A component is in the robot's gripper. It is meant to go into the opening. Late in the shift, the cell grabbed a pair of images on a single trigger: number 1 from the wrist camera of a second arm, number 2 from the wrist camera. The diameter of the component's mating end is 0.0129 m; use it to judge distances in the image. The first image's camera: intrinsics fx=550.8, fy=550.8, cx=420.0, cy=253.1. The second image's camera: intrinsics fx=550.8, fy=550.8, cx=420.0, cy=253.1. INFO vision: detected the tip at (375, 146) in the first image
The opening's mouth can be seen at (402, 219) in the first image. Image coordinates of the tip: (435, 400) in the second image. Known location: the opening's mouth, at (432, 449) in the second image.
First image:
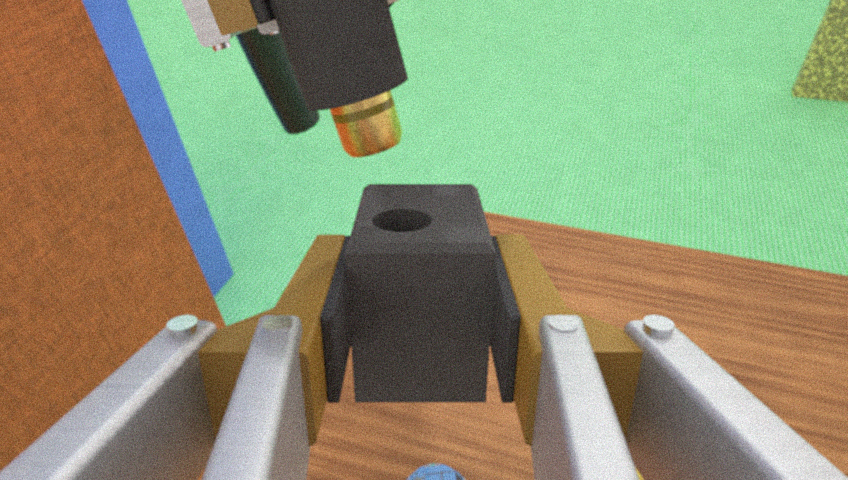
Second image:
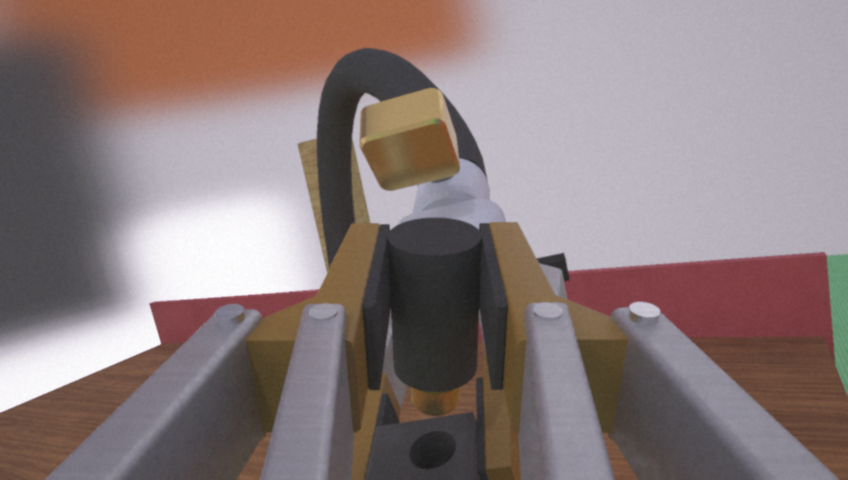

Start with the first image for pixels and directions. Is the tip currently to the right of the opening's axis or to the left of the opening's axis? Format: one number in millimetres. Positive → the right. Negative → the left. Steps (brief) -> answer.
Tip at (375, 146), opening at (402, 219)
Gap along the axis ≈ 16.5 mm
Pushed straight in, it lands at (377, 220)
Its miss has a component of 24.6 px to the left
Scale that way ≈ 4.51 px/mm
Offset = 24.6 / 4.51 = 5.5 mm
Answer: -5.5

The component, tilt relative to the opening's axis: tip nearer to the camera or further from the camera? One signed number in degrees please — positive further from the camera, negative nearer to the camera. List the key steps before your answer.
If it were straight, the component would be seen about 75° from end-on
It's seen about 75° from end-on
Its tail end leans 75 - 75 = 0°
Answer: 0
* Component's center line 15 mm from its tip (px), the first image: (352, 75)
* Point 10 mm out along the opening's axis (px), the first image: (401, 176)
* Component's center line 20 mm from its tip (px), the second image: (435, 336)
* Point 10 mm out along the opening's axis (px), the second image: (422, 422)
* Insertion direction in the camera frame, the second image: [0.28, 0.86, 0.42]
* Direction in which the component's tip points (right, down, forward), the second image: [0.02, 0.90, 0.43]
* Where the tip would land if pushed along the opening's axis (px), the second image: (451, 446)

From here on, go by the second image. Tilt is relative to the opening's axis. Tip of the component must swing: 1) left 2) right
2

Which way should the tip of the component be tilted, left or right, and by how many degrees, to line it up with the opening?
Right, 15 degrees
